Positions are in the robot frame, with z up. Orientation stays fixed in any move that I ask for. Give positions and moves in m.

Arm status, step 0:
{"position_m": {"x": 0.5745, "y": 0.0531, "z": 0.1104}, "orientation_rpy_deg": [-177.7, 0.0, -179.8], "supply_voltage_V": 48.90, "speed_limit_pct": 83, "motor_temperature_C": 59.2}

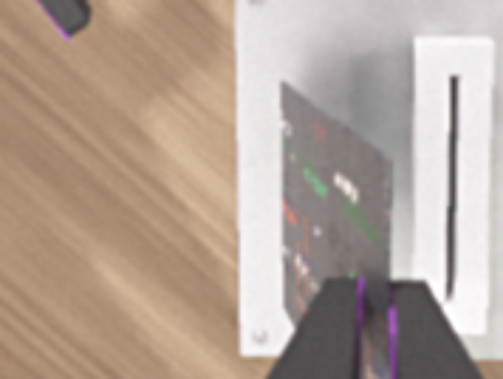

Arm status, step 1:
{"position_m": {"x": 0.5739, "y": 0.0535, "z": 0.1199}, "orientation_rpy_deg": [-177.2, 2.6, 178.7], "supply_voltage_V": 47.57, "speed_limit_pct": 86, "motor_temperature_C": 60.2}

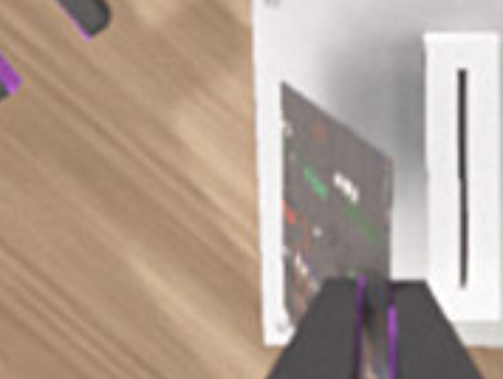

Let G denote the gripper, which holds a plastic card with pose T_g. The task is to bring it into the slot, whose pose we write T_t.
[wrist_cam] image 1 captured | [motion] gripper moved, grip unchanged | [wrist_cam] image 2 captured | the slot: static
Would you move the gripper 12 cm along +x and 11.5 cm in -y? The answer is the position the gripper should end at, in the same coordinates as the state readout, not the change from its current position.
{"x": 0.6939, "y": -0.0615, "z": 0.1199}
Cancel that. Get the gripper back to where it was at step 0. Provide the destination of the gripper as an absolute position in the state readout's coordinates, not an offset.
{"x": 0.5745, "y": 0.0531, "z": 0.1104}
